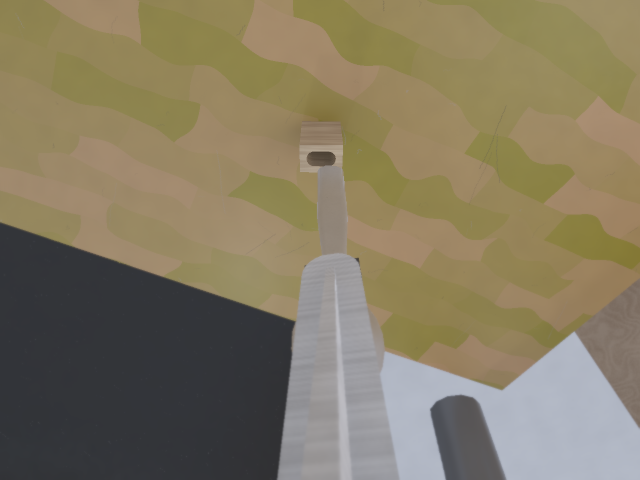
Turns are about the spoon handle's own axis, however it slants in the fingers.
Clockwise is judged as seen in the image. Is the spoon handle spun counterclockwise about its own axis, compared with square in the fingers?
No
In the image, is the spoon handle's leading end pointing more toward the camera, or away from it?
Away
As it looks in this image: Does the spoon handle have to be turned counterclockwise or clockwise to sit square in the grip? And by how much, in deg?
Counterclockwise, 12°
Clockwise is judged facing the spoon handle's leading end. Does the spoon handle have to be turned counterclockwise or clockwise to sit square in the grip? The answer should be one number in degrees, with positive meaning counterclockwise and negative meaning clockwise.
-12
